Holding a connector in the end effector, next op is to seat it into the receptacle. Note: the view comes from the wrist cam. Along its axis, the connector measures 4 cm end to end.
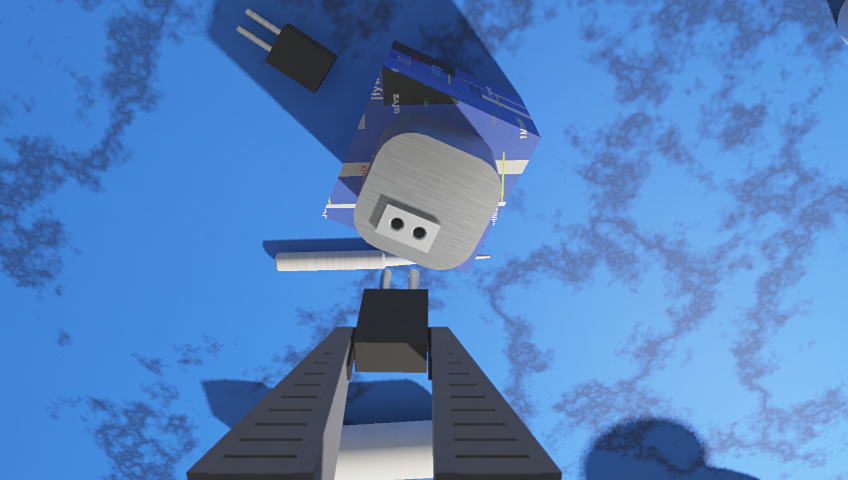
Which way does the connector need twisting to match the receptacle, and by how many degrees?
Clockwise, 24°
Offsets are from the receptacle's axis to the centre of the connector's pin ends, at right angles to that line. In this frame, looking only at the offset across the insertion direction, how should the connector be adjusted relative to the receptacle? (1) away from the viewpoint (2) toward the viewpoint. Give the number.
2
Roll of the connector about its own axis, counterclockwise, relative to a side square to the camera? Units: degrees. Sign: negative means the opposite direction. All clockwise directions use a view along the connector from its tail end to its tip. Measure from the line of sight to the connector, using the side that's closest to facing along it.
7
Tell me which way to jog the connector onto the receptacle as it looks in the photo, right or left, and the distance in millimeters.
Right, 0.8 millimeters
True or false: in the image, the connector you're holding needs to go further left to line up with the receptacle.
False
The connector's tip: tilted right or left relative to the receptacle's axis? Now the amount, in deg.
0°
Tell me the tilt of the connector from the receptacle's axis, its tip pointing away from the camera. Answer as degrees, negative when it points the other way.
0
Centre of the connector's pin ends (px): (400,273)
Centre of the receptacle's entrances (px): (407,228)
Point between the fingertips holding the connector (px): (392,333)
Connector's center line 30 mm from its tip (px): (393,333)
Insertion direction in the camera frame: [0.02, -0.44, 0.90]
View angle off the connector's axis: 30°
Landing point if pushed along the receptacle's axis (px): (405,231)
